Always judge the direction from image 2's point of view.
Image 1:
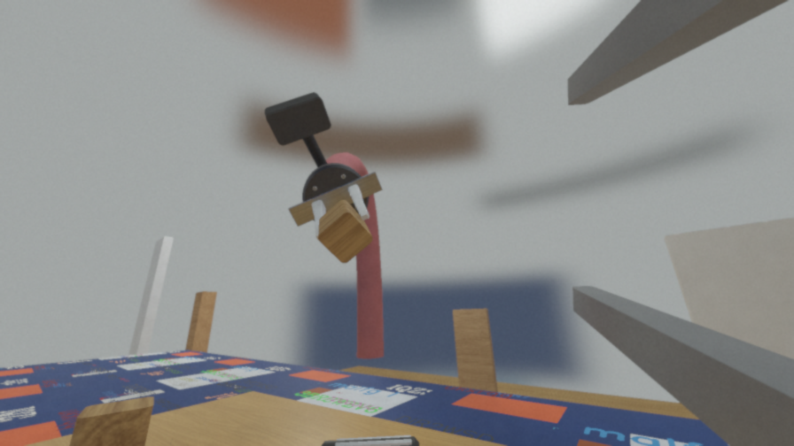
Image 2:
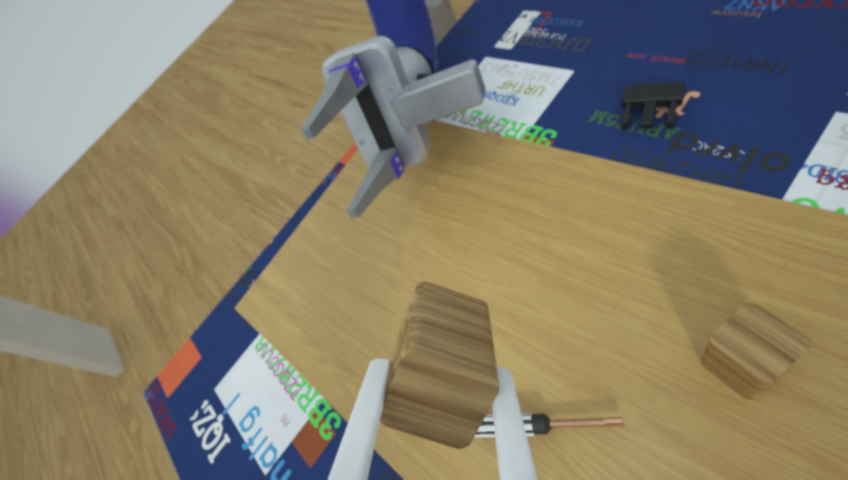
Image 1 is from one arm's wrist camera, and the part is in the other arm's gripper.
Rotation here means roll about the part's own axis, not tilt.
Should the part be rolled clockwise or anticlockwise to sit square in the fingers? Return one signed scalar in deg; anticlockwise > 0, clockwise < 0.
17
